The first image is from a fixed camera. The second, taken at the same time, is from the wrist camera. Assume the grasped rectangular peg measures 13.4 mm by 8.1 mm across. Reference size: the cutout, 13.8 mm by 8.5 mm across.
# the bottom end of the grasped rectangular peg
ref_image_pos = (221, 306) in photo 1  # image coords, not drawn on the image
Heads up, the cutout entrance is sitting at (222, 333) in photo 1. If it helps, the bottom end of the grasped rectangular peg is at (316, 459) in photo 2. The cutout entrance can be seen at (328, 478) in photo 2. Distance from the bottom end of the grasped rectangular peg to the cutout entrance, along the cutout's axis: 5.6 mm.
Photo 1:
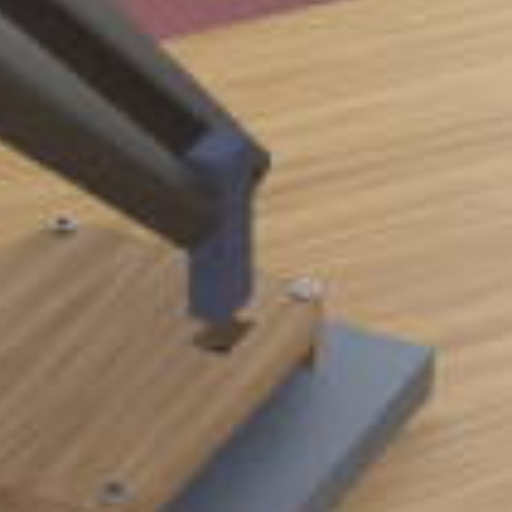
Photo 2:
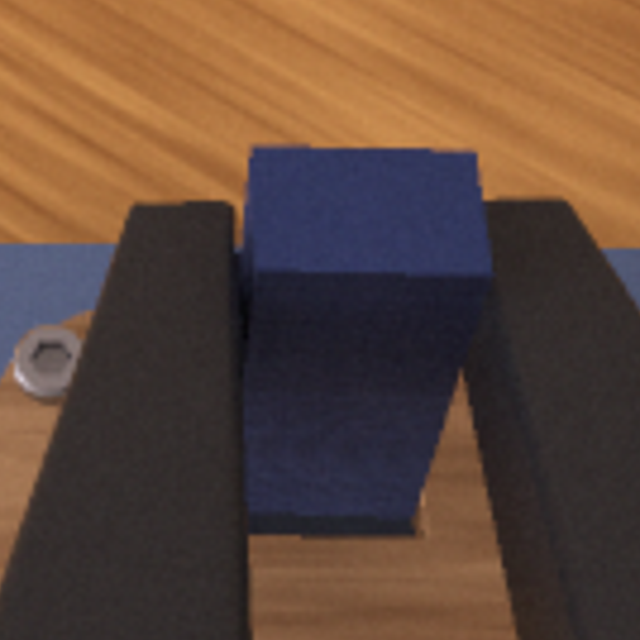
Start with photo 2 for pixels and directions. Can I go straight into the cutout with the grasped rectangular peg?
No. Shift the grasped rectangular peg 1.0 mm to the right and 1.0 mm away from the viewer. Then slide it straight in.
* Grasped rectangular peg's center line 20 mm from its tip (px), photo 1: (220, 220)
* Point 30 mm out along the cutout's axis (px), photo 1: (223, 203)
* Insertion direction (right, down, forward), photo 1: [-0.01, 0.82, 0.58]
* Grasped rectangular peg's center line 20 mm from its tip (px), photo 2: (341, 338)
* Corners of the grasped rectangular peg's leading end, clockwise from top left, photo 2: (224, 403), (403, 408), (413, 518), (227, 512)
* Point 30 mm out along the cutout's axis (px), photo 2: (353, 294)
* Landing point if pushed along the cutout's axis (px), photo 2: (313, 489)
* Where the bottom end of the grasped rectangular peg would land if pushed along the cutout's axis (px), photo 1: (221, 330)
